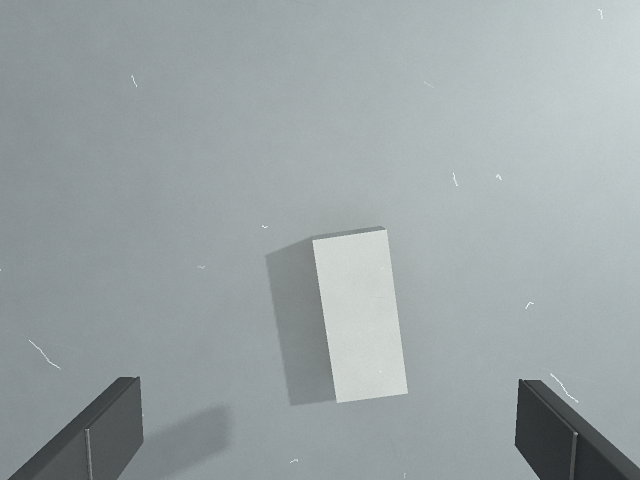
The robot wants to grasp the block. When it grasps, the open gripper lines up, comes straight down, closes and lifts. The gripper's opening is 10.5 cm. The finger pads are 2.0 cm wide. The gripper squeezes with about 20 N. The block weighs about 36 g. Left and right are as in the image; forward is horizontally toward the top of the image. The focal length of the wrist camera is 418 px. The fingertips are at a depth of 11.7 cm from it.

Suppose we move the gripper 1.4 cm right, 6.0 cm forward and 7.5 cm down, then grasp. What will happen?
The fingers miss it, and close on air.
